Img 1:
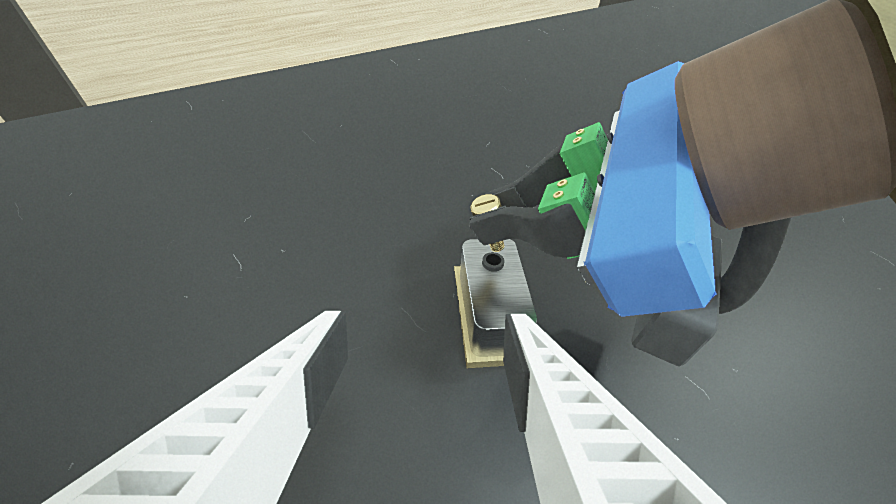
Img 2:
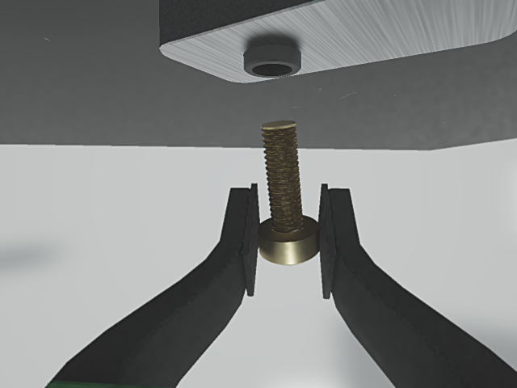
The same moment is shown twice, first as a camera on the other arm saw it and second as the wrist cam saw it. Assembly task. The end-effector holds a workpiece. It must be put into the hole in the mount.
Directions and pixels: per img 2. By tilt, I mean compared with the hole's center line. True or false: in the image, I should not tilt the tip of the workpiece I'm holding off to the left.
True
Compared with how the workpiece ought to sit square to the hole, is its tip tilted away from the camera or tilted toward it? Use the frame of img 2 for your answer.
Toward it
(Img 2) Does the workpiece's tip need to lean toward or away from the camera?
It needs to lean away from the camera.
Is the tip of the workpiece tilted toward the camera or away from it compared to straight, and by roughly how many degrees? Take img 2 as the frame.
Toward the camera, 18°
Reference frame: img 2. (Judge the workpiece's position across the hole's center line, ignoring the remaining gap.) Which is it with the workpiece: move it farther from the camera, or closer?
Move it farther from the camera, 1.4 mm.
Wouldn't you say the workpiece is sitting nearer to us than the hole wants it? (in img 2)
Yes
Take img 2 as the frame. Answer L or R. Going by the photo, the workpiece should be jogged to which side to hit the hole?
L
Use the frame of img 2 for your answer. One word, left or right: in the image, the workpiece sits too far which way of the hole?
right
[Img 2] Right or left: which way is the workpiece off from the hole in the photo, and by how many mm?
Right, 1.4 mm
